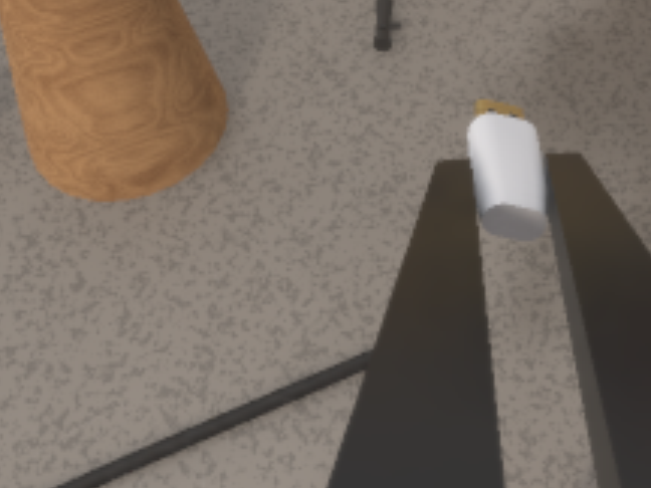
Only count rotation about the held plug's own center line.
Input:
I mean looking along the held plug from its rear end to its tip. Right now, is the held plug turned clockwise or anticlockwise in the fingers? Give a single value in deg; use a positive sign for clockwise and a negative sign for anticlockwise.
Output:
19
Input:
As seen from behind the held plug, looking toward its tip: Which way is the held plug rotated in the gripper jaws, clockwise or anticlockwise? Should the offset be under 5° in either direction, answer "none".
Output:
clockwise
